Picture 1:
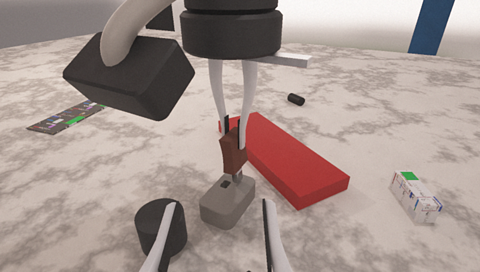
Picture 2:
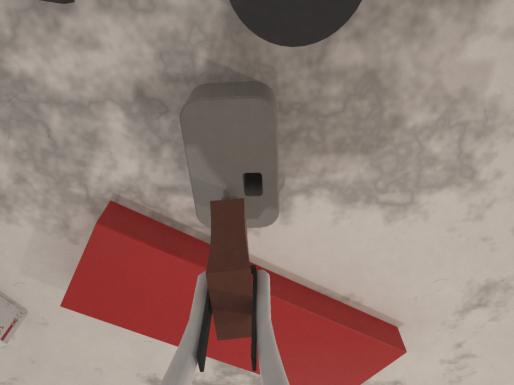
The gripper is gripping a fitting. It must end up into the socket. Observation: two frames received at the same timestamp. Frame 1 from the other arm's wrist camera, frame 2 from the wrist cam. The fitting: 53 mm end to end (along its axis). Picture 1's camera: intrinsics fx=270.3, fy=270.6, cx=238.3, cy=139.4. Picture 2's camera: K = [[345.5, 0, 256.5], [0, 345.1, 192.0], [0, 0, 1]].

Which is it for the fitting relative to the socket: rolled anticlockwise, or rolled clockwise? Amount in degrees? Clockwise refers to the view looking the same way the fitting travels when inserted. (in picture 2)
0 degrees
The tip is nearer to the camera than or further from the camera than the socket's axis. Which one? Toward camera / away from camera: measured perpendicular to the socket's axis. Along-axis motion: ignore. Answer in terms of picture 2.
further
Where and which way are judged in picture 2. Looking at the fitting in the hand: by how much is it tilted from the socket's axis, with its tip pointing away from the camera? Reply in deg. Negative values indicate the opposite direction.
1
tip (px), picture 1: [237, 180]
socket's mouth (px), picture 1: [225, 184]
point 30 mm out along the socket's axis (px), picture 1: [224, 159]
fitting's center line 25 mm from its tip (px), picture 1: [235, 159]
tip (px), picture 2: [230, 205]
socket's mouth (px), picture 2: [252, 184]
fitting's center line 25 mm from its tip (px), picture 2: [231, 244]
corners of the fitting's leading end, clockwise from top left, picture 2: [221, 197], [236, 195], [238, 213], [223, 214]
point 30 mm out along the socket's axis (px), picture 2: [250, 231]
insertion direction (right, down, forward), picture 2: [0.01, -0.54, 0.84]
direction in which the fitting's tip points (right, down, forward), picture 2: [-0.08, -0.53, 0.85]
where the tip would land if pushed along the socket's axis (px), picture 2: [230, 202]
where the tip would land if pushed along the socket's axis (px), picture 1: [237, 182]
